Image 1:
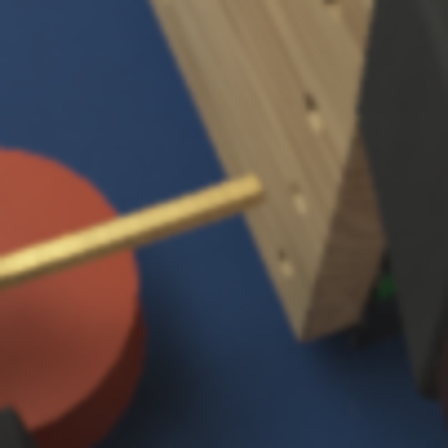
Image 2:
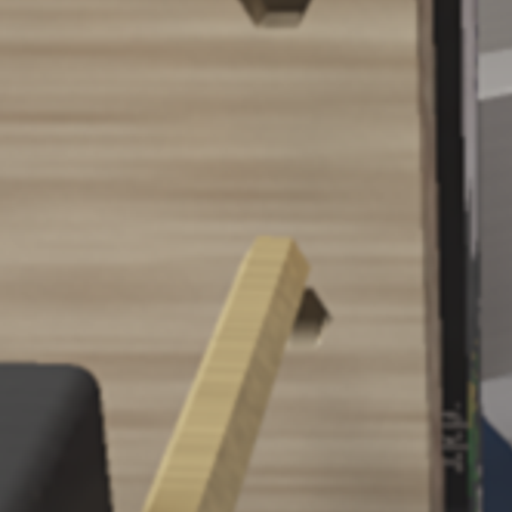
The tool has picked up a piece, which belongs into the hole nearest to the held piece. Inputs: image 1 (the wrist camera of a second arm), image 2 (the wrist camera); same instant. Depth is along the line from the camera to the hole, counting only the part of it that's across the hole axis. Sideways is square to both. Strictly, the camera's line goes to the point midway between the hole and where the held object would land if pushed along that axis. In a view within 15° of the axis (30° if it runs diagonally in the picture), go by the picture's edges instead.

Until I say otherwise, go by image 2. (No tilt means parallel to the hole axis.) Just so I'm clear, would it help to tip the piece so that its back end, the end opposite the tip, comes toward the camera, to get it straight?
Yes
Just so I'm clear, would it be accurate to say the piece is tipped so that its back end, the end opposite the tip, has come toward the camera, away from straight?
No
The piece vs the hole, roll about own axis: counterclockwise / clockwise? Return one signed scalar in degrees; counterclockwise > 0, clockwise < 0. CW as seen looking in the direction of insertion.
-2
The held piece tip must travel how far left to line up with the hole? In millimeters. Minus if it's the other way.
-3
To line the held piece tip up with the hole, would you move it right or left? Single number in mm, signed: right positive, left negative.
3
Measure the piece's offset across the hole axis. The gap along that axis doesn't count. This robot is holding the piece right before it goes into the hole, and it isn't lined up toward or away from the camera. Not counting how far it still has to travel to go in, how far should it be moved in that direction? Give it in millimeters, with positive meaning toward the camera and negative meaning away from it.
-6 mm
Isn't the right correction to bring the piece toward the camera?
No
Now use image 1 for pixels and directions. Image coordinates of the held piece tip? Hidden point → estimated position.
(259, 188)
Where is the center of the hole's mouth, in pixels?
(297, 196)
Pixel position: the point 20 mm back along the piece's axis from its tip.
(128, 232)
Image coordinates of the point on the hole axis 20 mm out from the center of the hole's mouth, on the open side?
(172, 237)
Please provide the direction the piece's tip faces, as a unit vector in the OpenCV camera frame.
[0.95, -0.30, 0.13]
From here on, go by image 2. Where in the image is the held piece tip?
(276, 264)
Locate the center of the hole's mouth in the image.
(295, 317)
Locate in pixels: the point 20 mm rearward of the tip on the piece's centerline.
(234, 383)
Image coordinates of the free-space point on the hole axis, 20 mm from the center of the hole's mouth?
(257, 425)
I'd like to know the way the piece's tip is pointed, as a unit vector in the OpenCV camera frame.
[0.02, -0.54, 0.84]
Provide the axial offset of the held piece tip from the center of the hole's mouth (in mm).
6
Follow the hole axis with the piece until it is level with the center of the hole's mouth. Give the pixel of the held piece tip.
(288, 235)
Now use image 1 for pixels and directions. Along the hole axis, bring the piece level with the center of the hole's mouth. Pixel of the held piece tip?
(300, 175)
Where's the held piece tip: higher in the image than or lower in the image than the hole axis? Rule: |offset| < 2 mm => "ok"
higher
